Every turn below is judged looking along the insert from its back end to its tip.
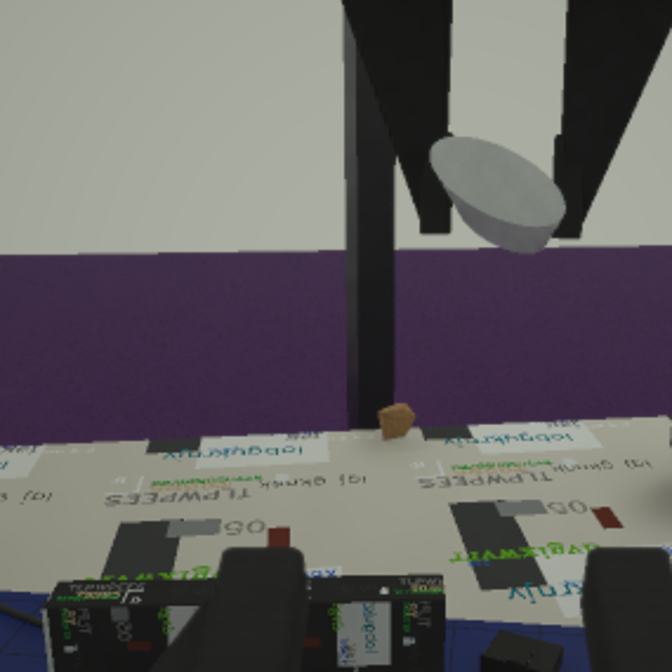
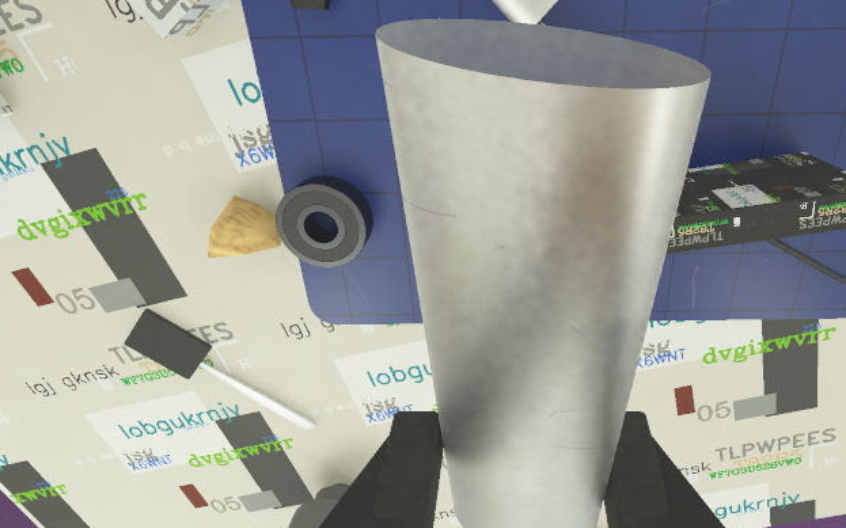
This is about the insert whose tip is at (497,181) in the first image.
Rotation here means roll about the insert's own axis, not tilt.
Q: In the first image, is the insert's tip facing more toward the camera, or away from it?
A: Toward
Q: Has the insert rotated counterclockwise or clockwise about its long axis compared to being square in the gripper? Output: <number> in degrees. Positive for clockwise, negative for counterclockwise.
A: -26
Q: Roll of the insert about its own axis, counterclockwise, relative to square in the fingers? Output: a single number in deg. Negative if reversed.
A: 26
